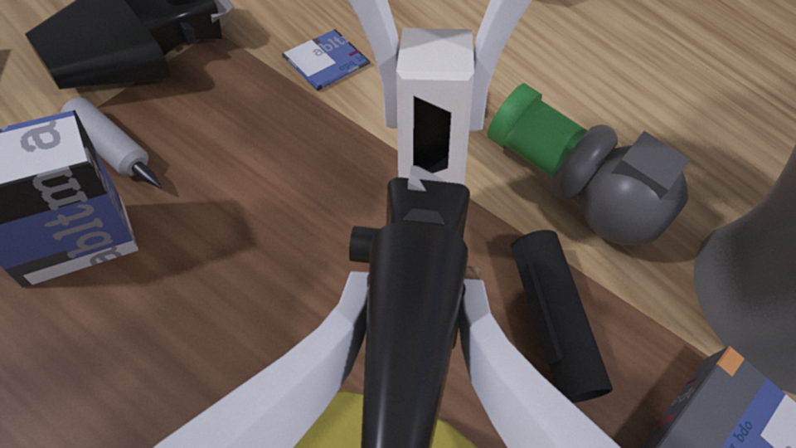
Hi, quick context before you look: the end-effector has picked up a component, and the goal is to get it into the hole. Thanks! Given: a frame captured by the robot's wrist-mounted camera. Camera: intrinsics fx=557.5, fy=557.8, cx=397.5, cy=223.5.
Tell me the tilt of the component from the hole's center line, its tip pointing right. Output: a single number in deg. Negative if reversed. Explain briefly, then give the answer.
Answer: Tip at (428, 197)
50 mm back along its center line: (408, 356)
If it were straight, that would be at (420, 360)
The difference has a component of 12.7 px left
At about 4.96 px/mm, that's 12.7 / 4.96 = 2.6 mm
Its back end leans asin(2.6 / 50) = 3° that way, so its tip points right
=> +3
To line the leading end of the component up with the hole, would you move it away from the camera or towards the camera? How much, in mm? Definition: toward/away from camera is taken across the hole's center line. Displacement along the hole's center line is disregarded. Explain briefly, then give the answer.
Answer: Tip at (428, 197), hole at (431, 141)
Gap along the axis ≈ 16.7 mm
Pushed straight in, it lands at (430, 159)
Its miss has a component of 17.9 px away from the camera
Scale that way ≈ 2.85 px/mm
Offset = 17.9 / 2.85 = 6.3 mm
=> towards, 6.3 mm
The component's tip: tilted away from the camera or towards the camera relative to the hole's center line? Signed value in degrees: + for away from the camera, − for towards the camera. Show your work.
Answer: If it were straight, the component would be seen about 41° from end-on
It's seen about 40° from end-on
Its back end leans 41 - 40 = 1° towards the camera, so its tip points away from the camera
=> +1
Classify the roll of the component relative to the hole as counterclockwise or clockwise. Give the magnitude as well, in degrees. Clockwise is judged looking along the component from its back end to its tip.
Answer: clockwise, 3°
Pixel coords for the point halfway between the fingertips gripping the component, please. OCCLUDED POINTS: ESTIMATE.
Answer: (415, 289)
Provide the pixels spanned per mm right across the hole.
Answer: 3.6
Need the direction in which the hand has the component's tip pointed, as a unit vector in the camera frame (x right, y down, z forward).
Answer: [0.12, -0.67, 0.73]
